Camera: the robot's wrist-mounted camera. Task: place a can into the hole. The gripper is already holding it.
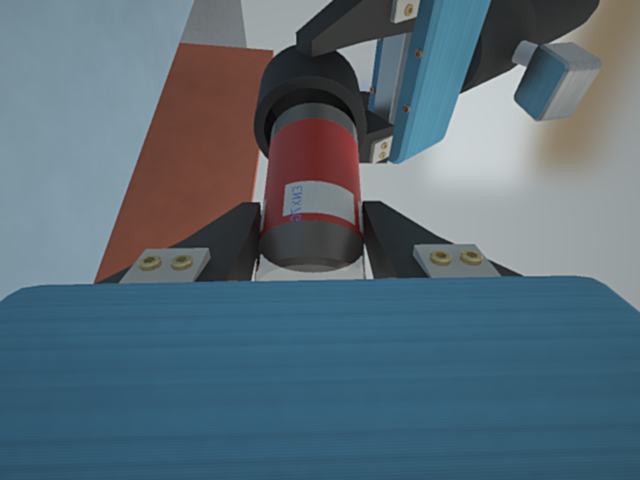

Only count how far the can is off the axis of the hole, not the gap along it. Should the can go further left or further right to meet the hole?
left
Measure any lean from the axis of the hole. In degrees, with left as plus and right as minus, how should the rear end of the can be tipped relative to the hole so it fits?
-2°
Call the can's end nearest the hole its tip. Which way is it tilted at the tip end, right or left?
right
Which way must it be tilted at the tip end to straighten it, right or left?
left
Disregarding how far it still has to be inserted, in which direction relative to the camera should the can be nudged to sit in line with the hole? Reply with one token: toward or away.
away
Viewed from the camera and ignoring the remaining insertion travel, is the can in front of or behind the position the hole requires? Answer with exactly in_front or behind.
in_front
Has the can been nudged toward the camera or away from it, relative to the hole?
Toward it
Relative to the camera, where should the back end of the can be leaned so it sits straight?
Toward the camera
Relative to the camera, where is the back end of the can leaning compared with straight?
Away from the camera
